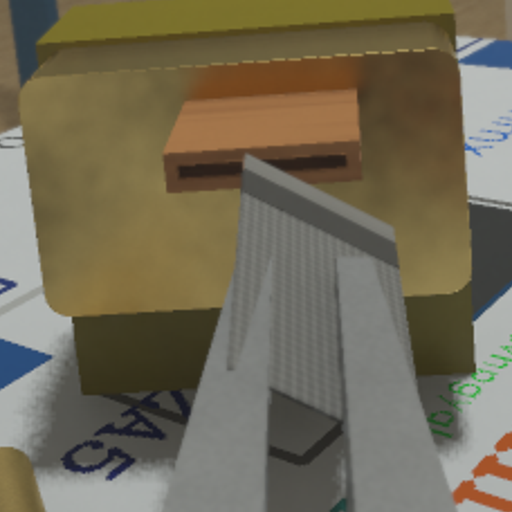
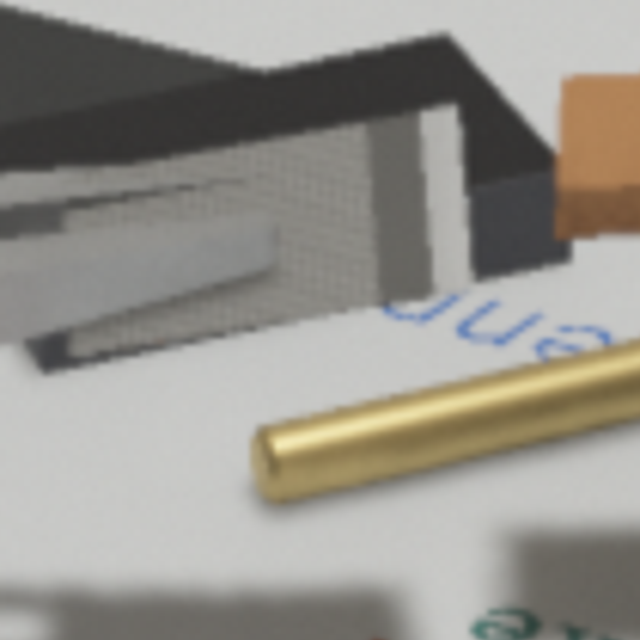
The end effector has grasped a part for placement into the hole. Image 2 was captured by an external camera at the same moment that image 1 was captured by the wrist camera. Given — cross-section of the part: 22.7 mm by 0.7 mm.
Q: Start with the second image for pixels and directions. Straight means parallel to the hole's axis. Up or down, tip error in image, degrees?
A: Up 8°
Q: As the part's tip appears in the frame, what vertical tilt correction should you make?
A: Tip tilted down
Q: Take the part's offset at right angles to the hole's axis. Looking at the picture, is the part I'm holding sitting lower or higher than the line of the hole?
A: lower
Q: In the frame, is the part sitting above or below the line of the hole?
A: Below
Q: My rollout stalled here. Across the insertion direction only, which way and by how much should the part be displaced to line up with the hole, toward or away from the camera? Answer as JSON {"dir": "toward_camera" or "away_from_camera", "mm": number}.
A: {"dir": "away_from_camera", "mm": 7}
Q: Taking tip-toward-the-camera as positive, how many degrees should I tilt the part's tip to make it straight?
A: -2 degrees
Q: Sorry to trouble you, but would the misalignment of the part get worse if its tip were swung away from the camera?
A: No
